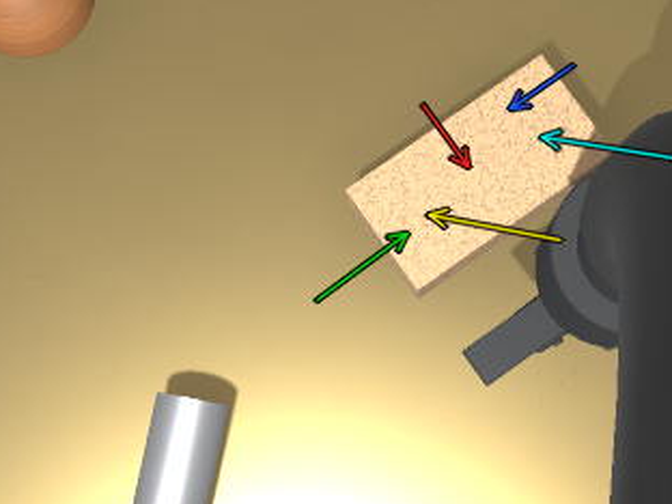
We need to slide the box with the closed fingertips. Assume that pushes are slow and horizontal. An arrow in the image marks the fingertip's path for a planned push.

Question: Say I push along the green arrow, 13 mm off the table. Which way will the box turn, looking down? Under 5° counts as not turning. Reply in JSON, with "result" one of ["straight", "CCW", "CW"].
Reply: {"result": "straight"}
